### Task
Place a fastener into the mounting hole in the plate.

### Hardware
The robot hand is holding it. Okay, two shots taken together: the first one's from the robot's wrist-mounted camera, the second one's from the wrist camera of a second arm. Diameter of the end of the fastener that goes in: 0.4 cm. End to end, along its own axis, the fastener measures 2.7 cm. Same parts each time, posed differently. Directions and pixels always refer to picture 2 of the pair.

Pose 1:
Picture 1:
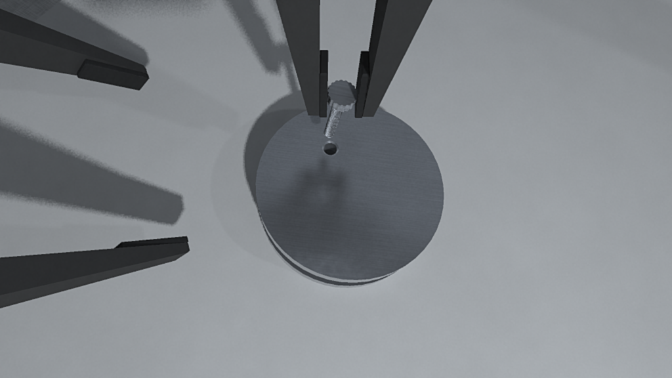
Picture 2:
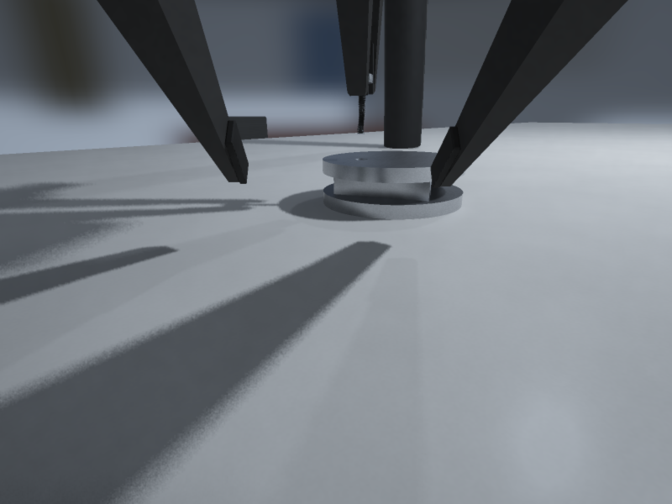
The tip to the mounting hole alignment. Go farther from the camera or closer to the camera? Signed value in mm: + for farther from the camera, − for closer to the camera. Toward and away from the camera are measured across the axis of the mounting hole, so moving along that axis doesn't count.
2

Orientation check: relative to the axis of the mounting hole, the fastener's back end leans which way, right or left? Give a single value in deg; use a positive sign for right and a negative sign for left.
2

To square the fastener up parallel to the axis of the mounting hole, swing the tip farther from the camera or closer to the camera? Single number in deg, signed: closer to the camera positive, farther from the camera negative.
-4

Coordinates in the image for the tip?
(360, 133)

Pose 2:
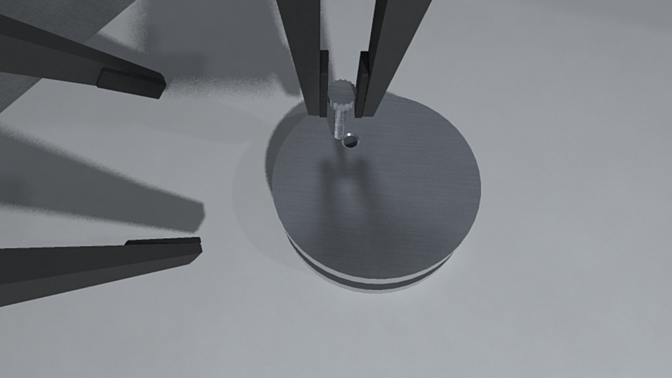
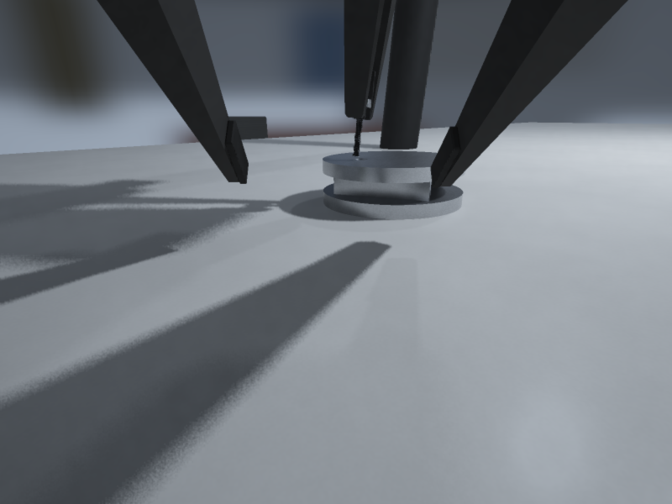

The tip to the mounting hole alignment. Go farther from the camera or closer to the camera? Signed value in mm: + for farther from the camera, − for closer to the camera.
4

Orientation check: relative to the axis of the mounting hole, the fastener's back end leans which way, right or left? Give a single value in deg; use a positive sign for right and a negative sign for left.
5

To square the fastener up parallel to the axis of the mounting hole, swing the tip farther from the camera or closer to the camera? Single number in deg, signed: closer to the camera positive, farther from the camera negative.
-3

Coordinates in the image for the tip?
(355, 156)

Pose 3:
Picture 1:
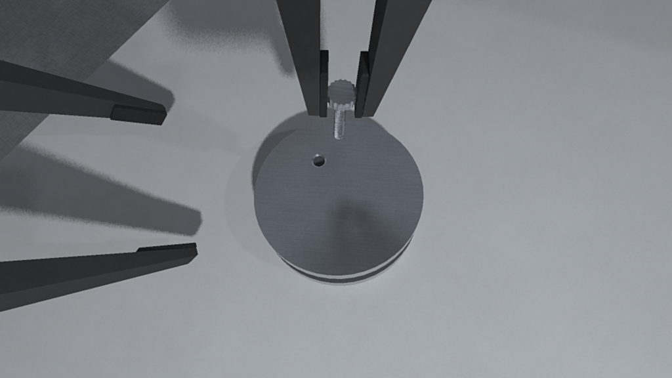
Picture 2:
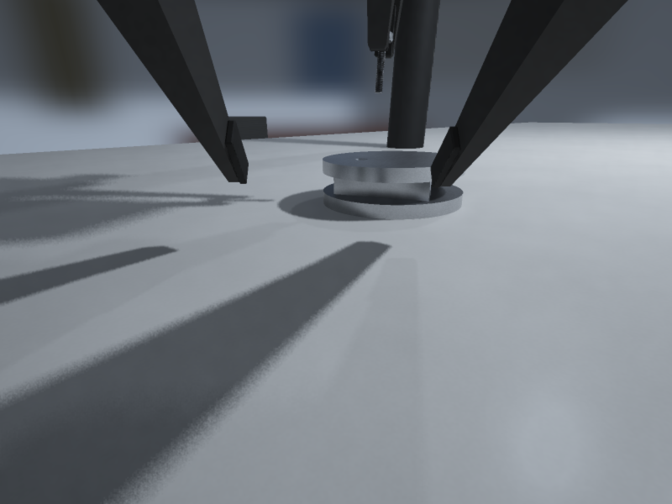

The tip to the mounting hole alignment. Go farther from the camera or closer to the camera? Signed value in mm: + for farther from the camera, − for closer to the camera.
-9

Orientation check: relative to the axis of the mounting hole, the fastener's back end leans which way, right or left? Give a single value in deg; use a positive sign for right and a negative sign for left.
3

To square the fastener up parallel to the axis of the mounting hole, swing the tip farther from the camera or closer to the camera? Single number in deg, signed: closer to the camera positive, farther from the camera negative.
-5

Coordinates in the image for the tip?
(378, 93)

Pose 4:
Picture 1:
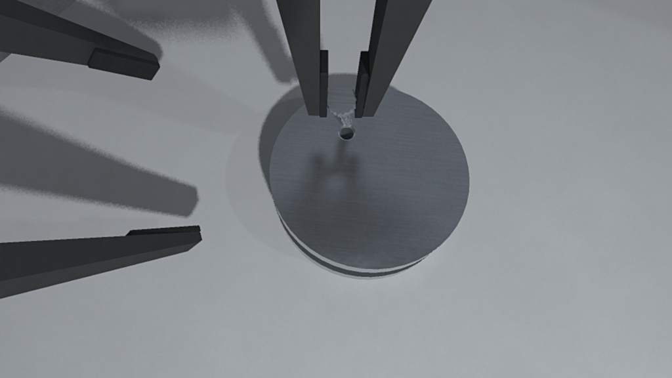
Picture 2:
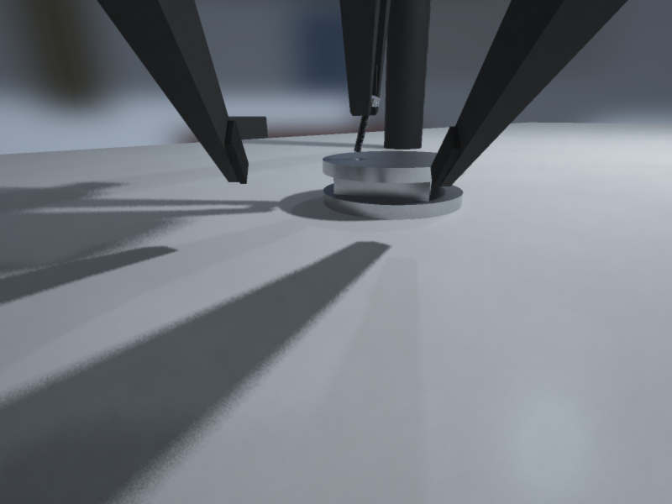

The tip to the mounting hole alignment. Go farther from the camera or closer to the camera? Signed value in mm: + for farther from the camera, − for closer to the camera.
0

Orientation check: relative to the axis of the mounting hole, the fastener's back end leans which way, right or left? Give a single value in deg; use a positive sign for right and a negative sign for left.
13

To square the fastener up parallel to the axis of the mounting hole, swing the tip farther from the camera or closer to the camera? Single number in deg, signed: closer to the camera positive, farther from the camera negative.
11

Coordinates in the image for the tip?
(357, 151)

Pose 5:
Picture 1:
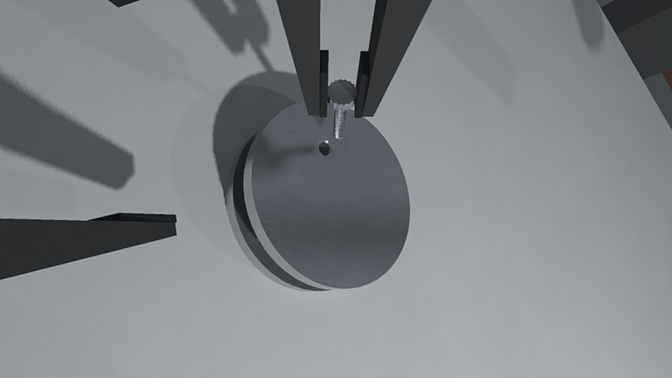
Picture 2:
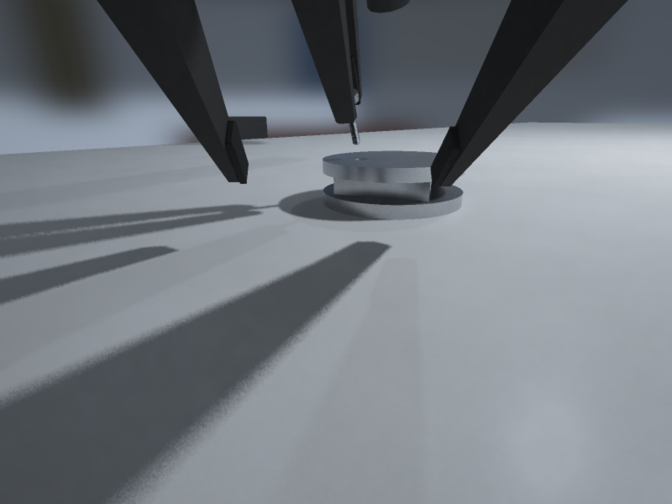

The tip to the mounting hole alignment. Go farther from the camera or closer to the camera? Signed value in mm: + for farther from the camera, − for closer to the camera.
-1

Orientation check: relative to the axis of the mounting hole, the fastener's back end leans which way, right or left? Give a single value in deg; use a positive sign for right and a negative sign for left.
-9

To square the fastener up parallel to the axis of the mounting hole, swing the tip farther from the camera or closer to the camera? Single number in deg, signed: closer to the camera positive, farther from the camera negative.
32

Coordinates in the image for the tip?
(356, 142)
